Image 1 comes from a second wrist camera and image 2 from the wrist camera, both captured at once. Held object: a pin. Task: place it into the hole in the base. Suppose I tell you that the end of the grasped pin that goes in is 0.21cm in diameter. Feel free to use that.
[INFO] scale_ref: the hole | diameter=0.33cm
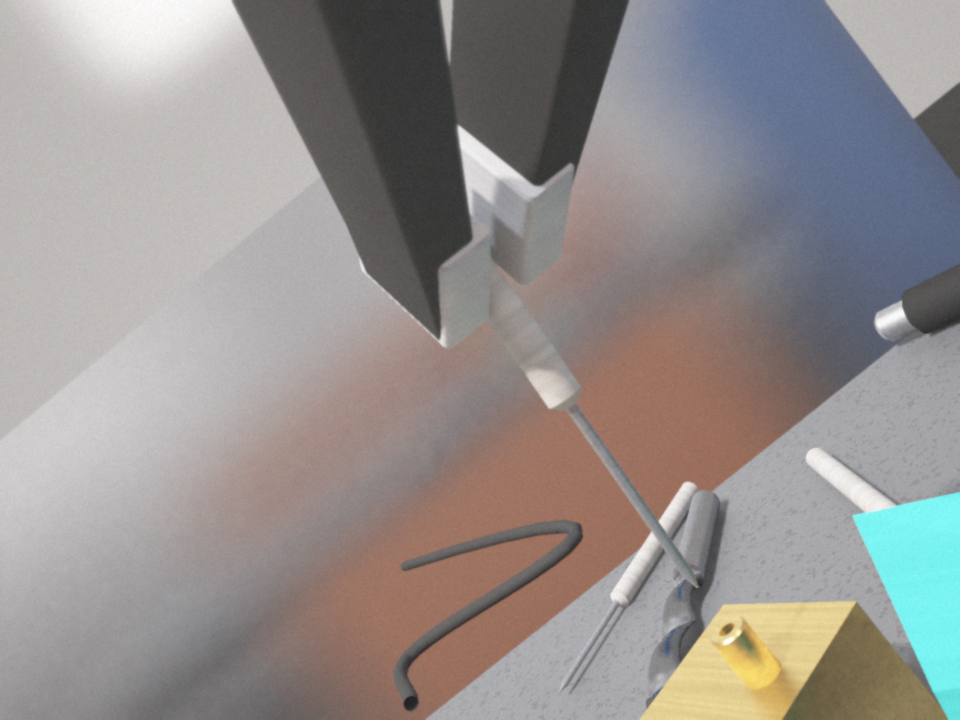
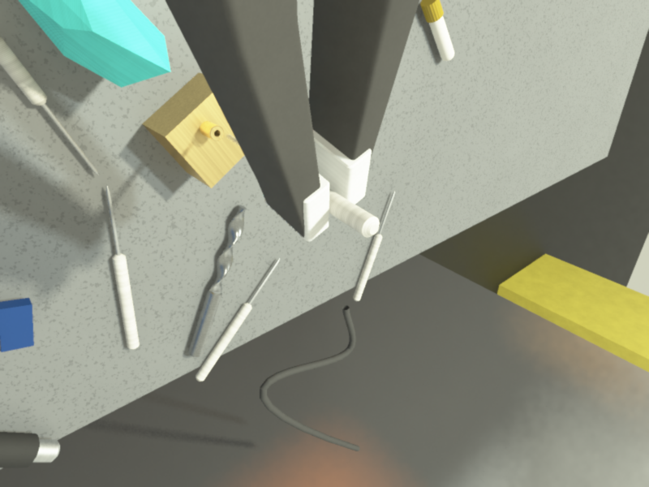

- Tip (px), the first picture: (697, 587)
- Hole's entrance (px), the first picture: (726, 629)
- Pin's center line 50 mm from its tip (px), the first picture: (534, 353)
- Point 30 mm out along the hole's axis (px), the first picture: (622, 500)
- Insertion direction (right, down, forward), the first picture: [0.63, 0.77, 0.07]
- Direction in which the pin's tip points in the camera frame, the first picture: [0.57, 0.82, 0.03]
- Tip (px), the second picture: (225, 134)
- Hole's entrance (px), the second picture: (217, 133)
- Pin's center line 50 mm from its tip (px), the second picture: (282, 170)
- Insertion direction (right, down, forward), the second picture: [-0.63, -0.39, 0.67]
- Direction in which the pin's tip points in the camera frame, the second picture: [-0.58, -0.44, 0.68]
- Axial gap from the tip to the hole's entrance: 10 mm
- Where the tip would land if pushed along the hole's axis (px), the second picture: (215, 129)
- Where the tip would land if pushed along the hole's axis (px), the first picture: (733, 631)
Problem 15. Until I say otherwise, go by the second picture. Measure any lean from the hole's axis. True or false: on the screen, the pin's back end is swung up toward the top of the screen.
False
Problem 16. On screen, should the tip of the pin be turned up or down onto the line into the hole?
down
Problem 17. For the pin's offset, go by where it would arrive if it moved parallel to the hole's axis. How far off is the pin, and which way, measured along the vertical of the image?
1 mm toward the top
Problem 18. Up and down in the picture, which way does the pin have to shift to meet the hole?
Down
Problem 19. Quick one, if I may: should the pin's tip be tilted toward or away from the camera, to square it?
Toward
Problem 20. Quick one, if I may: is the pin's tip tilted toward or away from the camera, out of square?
Away
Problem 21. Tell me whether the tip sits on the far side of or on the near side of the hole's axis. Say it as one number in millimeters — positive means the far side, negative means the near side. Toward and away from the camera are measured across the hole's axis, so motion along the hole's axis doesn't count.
-2
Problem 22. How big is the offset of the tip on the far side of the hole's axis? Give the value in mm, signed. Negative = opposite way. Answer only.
-2
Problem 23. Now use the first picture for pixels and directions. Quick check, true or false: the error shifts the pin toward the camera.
True
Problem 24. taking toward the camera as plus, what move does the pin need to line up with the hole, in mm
-2 mm
